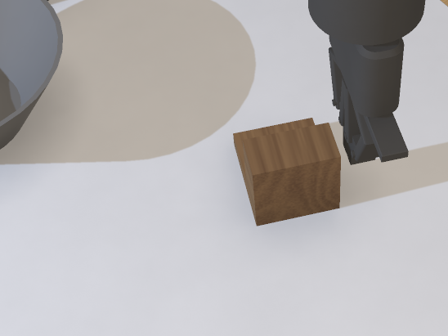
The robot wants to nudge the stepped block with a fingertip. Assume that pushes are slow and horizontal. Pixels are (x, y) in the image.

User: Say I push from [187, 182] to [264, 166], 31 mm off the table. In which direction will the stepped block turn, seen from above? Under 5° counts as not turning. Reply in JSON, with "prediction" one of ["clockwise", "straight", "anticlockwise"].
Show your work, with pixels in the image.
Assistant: In the image, it goes mostly right.
The center of mass is at [289, 169]. Projected to the push's height, it's at [288, 161].
The push's line passes through the center of mass.
Pushing right, through the center of mass, slides it with almost no turn.
Answer: {"prediction": "straight"}
